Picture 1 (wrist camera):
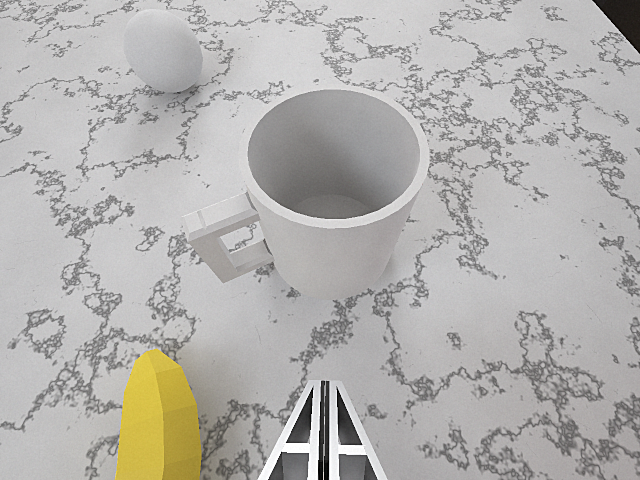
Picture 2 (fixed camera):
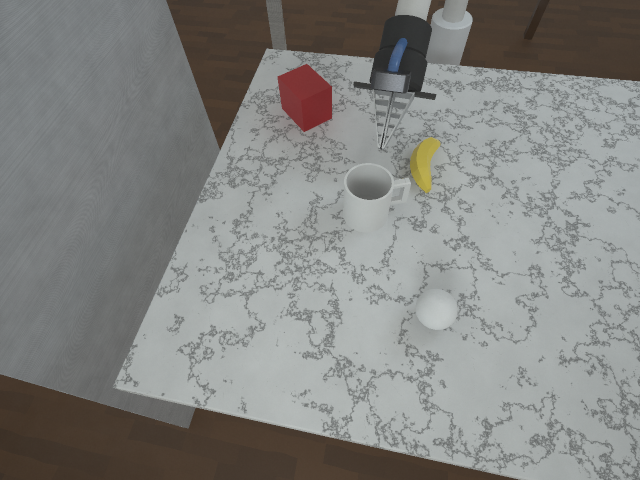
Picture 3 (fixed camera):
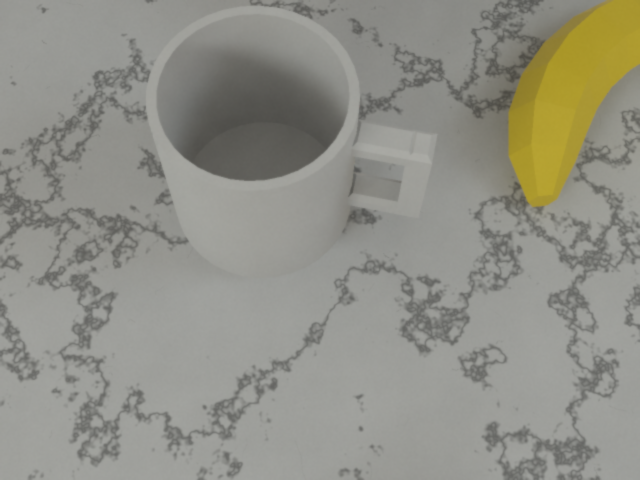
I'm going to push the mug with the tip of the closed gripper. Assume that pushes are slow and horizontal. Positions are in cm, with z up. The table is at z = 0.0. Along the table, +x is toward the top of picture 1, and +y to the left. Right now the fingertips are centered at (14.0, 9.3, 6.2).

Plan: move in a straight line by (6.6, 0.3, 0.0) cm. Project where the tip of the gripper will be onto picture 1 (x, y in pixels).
(317, 214)

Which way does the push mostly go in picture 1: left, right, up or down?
up

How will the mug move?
It slides along with almost no turn.
